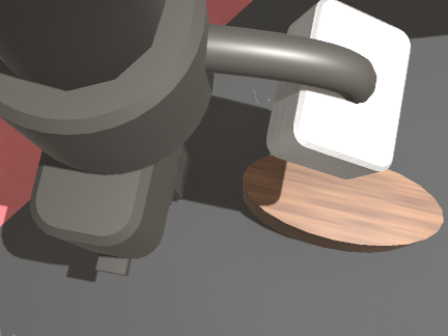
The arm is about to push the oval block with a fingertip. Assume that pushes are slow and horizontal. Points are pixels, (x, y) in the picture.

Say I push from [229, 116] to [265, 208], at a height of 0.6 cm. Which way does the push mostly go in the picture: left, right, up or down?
down

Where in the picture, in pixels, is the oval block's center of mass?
[336, 204]

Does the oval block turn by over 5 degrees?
Yes.
